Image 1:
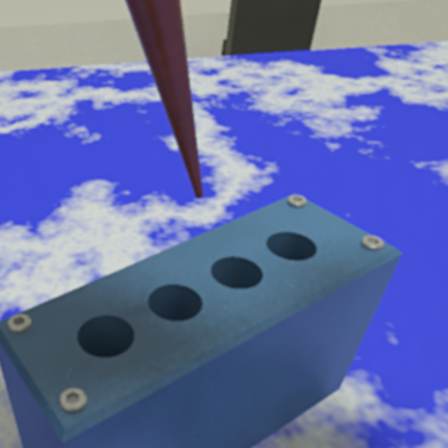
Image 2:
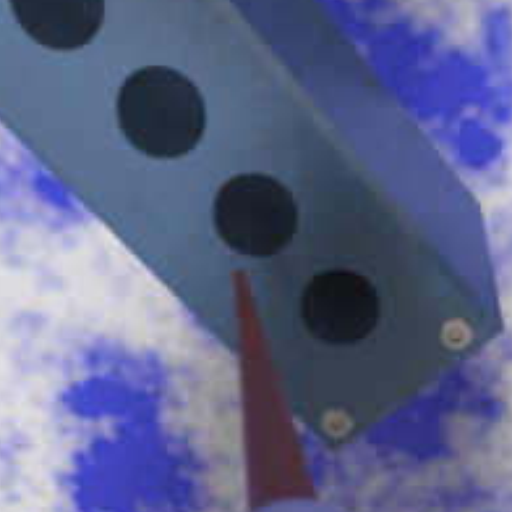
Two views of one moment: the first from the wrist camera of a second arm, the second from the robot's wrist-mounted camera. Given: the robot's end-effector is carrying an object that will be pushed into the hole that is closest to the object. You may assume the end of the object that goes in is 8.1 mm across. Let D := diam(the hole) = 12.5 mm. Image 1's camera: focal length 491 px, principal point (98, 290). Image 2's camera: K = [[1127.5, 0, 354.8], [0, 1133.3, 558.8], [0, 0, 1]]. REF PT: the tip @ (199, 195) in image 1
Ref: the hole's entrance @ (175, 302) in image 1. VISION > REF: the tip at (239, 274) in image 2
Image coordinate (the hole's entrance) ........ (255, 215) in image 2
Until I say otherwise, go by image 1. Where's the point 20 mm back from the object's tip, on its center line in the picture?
(177, 103)
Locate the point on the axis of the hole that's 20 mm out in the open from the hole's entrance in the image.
(181, 229)
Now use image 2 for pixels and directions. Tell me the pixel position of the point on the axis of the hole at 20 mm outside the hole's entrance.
(240, 270)
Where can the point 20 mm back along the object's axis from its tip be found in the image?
(260, 384)
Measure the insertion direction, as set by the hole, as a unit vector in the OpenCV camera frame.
[0.02, -0.60, 0.80]
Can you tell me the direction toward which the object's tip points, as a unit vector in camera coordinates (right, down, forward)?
[-0.18, -0.77, 0.61]
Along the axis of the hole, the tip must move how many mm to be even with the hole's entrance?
28.5 mm
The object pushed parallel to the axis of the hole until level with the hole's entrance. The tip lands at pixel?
(259, 196)
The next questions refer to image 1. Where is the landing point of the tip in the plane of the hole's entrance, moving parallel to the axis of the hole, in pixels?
(187, 305)
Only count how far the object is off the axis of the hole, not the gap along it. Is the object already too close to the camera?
Yes
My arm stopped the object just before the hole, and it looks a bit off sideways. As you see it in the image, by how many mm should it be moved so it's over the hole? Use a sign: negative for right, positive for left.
+2.9 mm
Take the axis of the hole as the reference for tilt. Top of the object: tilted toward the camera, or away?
Toward
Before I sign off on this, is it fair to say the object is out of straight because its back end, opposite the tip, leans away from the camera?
No
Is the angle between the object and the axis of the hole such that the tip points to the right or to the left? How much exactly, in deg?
right, 14°
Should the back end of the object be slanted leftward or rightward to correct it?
It should be slanted rightward.
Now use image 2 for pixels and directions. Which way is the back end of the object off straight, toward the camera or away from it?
Away from the camera, by 11°.
